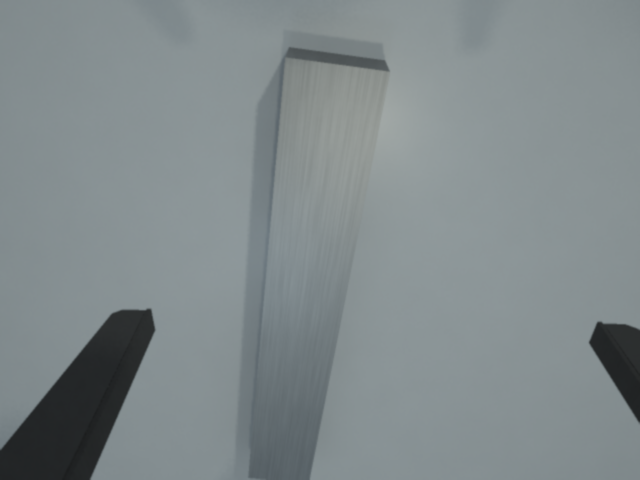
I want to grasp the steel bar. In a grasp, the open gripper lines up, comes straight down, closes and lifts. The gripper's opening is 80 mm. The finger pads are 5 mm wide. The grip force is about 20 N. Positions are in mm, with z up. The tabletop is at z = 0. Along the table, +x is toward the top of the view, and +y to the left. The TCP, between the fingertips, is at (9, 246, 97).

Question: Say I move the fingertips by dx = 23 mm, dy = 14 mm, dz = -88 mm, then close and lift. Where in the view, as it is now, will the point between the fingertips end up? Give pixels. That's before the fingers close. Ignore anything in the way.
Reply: (309, 77)

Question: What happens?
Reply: It swings in the fingers, since they grip too far from its center of mass.
